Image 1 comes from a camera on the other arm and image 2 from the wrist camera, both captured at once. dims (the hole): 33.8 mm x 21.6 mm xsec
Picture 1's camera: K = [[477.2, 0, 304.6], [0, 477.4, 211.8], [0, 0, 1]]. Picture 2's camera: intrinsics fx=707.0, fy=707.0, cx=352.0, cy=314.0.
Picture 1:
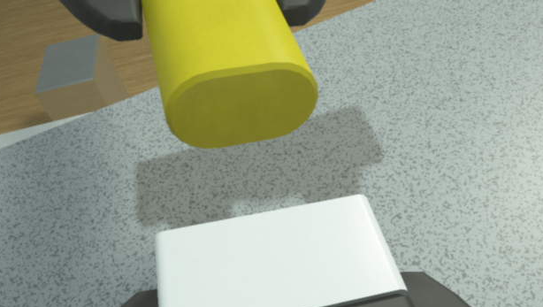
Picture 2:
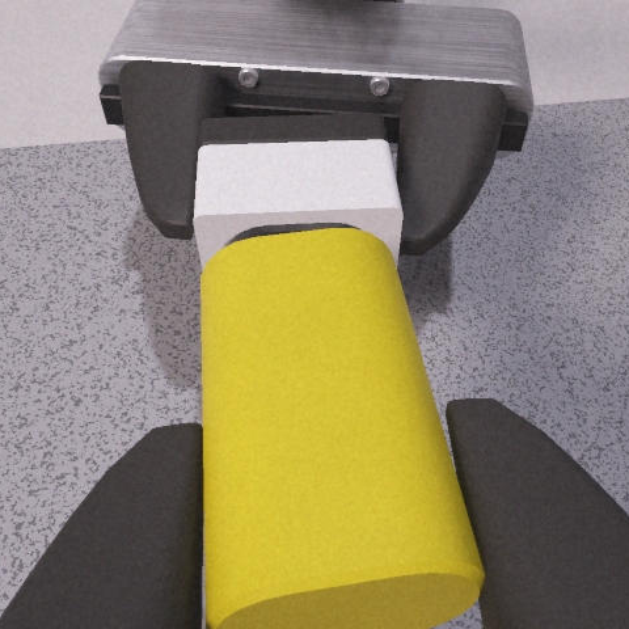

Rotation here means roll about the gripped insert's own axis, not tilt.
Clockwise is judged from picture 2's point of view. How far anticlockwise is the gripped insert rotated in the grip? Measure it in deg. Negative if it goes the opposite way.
0

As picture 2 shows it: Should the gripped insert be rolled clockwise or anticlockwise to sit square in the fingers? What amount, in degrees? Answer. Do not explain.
0 degrees
